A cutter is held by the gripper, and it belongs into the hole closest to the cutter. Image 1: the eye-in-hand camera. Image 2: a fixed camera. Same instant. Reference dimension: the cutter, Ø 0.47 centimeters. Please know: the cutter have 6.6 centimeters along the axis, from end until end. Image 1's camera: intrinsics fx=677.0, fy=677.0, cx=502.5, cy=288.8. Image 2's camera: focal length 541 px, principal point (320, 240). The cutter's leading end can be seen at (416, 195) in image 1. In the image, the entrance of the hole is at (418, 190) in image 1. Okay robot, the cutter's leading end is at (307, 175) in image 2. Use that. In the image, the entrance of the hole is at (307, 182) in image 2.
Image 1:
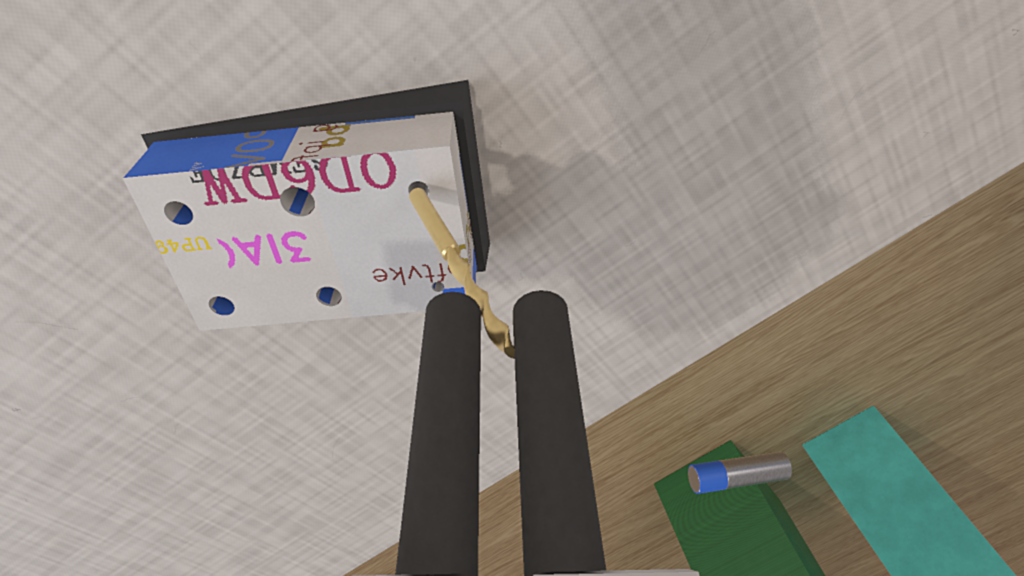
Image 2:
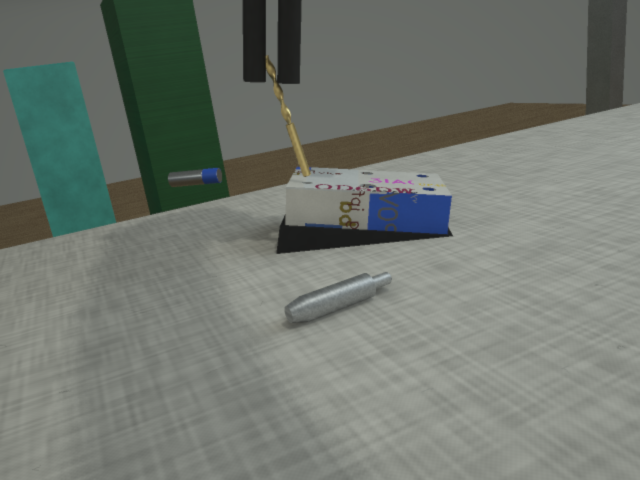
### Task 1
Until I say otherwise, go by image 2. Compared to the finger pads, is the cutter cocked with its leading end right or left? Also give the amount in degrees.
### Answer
right, 20.9°
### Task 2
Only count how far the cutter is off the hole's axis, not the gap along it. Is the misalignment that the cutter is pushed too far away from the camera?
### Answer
No
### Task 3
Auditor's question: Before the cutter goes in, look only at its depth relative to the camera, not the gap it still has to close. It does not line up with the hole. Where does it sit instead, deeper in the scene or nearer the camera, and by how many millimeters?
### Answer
Nearer the camera, 1 mm
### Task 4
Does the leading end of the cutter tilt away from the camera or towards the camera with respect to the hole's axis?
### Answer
towards
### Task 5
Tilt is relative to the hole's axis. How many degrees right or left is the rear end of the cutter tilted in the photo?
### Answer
20.6° left.
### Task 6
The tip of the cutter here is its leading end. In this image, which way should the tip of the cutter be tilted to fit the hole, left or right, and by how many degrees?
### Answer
Left, 20.6 degrees
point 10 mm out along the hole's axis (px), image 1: (415, 209)
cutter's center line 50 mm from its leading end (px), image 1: (482, 304)
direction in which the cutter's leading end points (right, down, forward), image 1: [-0.37, -0.57, 0.73]
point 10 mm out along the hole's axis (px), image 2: (307, 164)
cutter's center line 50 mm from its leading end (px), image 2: (276, 86)
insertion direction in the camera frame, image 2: [-0.04, 0.94, 0.33]
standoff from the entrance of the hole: 4 mm
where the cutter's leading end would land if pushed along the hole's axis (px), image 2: (307, 183)
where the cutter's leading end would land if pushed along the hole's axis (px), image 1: (418, 187)
